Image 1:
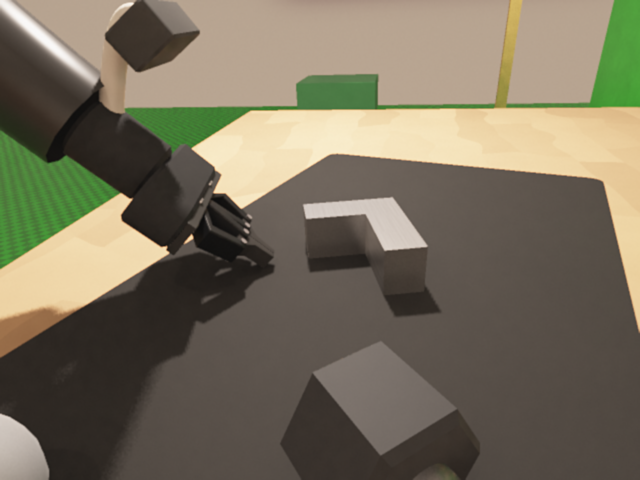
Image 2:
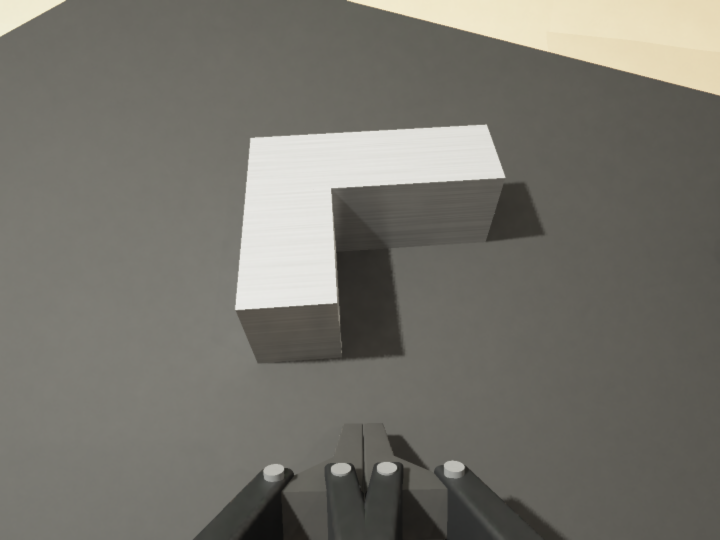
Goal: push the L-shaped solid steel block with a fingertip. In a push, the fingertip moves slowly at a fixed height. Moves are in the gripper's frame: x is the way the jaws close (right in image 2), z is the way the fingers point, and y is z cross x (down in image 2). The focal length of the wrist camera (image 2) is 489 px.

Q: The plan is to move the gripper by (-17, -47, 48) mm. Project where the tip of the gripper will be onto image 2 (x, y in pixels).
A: (312, 256)

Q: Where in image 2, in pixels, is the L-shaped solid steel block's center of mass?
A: (348, 218)

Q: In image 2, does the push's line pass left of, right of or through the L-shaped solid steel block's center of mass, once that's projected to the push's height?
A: Left of it

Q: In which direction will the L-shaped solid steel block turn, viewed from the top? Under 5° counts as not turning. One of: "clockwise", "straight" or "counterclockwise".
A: clockwise

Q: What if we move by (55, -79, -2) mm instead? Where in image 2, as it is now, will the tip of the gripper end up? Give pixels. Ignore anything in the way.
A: (575, 153)

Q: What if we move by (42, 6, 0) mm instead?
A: (510, 460)

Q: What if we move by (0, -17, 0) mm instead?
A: (362, 385)
